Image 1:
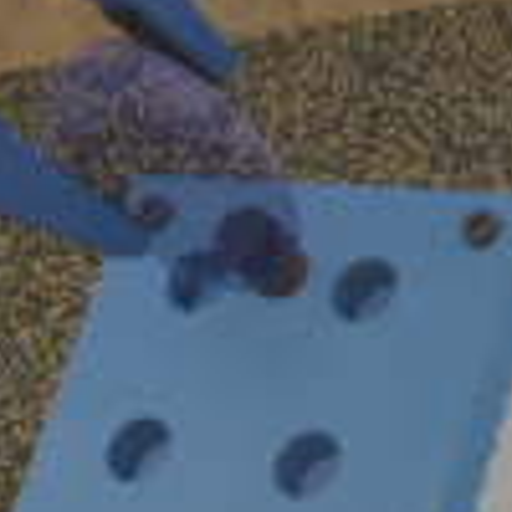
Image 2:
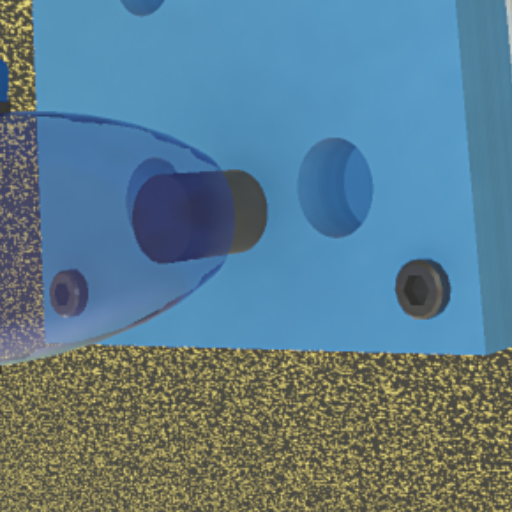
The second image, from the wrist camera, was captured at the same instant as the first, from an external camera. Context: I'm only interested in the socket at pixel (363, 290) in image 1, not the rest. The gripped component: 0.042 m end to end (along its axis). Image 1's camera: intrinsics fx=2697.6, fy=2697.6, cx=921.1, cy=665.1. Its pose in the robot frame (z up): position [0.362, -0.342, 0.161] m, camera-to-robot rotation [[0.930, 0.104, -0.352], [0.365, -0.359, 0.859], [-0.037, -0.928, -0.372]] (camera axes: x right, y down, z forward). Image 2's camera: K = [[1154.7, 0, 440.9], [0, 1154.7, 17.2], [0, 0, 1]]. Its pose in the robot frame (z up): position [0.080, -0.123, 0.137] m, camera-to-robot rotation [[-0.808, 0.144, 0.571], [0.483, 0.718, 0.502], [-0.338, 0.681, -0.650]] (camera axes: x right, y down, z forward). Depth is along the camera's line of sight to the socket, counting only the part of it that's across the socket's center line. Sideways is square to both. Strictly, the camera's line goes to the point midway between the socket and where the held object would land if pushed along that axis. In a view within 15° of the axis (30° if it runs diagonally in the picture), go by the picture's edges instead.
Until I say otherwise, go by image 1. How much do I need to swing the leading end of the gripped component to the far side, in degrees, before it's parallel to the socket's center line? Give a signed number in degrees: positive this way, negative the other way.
0
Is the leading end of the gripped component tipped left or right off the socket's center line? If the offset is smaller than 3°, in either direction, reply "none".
none
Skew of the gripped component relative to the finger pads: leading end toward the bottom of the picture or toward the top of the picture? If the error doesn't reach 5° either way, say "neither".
neither
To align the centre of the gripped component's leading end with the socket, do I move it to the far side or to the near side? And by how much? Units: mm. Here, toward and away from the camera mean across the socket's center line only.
Near side, 11 mm
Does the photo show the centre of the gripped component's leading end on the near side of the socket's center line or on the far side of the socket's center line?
Far side
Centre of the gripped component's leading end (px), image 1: (282, 273)
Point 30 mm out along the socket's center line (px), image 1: (239, 160)
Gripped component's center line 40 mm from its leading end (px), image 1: (104, 95)
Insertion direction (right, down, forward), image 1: [0.29, 0.37, 0.88]
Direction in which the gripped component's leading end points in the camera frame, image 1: [0.29, 0.37, 0.88]
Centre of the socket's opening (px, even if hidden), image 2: (155, 201)
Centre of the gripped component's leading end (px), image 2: (239, 210)
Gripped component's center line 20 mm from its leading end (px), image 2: (65, 229)
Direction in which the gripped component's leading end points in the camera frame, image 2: [0.58, 0.06, 0.81]
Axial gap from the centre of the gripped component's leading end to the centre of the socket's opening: 0 mm
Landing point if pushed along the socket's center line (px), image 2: (240, 210)
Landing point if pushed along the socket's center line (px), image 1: (282, 274)
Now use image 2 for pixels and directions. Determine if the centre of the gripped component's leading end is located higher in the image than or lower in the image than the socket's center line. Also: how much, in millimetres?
Lower, 2 mm
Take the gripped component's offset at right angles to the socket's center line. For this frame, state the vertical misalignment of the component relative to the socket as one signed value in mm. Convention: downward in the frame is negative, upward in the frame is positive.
-2 mm
